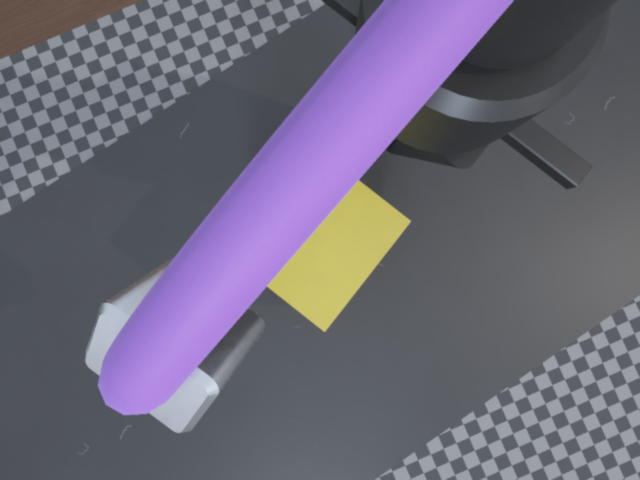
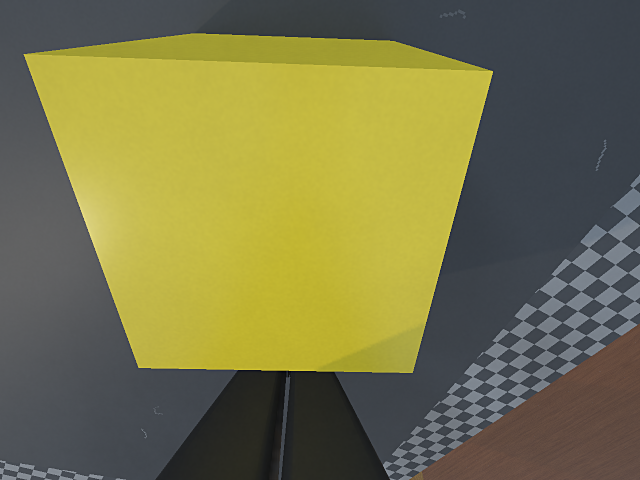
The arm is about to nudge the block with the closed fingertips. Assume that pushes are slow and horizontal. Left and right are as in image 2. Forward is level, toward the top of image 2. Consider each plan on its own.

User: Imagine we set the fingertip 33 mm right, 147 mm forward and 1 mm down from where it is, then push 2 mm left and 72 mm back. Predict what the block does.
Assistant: It slides, and turns clockwise by about 25° (seen from above).

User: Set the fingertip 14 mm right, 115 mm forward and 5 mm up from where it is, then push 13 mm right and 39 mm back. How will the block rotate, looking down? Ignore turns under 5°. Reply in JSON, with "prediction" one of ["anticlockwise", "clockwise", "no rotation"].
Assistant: {"prediction": "clockwise"}

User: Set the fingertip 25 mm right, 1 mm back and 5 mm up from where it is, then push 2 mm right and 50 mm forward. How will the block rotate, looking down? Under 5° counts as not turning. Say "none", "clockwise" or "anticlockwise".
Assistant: anticlockwise

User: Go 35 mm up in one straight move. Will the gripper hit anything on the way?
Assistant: No

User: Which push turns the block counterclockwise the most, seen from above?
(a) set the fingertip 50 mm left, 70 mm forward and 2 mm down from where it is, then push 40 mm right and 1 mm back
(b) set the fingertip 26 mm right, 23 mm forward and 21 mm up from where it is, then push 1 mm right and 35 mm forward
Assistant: (b)

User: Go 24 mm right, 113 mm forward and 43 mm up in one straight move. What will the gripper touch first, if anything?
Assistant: The block

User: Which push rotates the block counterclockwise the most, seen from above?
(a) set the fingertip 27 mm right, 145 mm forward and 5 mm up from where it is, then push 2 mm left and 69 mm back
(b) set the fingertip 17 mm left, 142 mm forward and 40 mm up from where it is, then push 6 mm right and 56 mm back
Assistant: (b)

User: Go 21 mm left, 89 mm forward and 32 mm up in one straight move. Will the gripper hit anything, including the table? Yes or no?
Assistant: Yes

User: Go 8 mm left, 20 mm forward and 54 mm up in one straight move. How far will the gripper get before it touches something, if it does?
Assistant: All the way

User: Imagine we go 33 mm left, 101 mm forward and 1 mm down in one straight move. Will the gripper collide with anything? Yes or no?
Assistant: Yes
